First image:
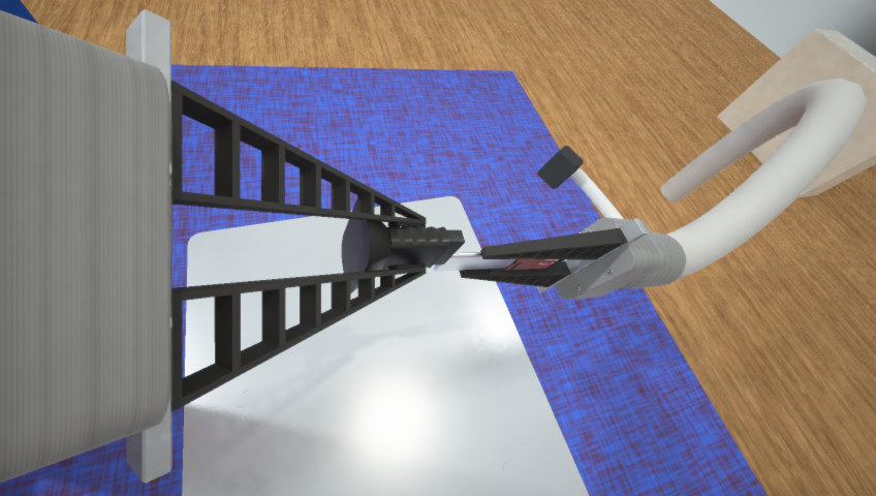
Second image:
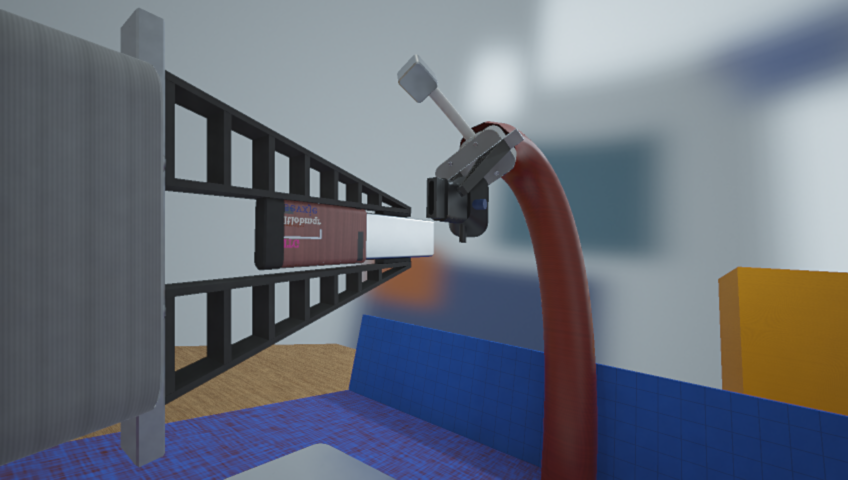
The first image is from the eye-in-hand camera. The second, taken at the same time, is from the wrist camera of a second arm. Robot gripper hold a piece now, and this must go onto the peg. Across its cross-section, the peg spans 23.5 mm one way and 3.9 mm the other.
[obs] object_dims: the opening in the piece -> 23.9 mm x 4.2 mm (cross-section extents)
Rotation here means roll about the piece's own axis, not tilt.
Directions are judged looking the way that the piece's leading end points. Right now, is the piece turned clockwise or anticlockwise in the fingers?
anticlockwise
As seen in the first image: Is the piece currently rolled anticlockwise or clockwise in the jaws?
anticlockwise
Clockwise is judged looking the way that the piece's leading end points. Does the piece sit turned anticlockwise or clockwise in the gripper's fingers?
anticlockwise
